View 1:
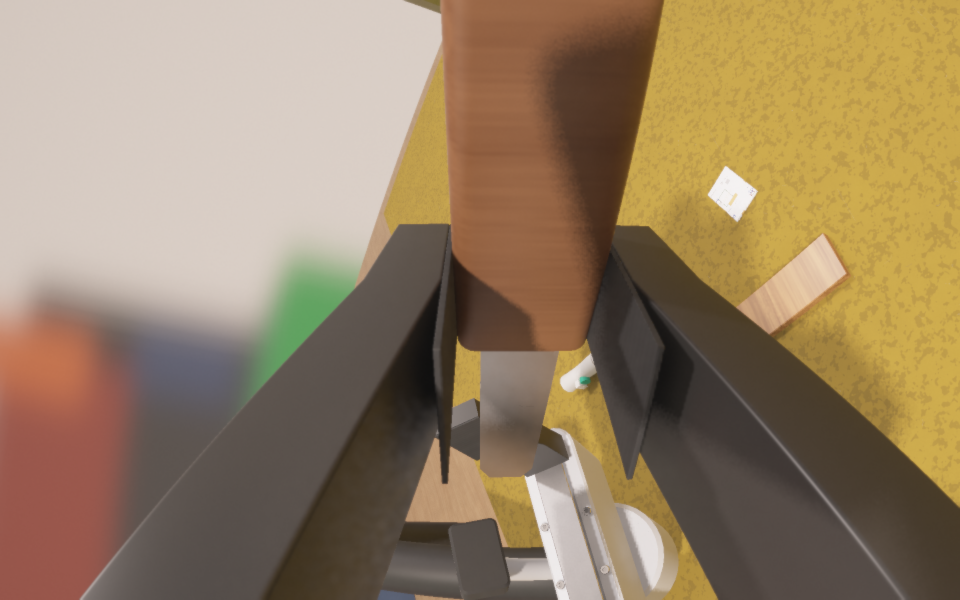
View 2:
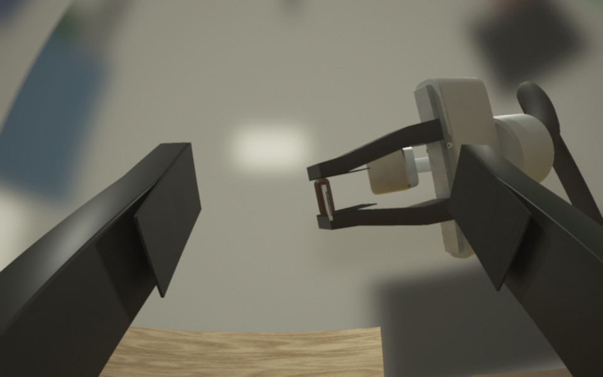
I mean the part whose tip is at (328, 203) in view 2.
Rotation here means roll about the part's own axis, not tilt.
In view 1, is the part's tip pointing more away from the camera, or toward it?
Away
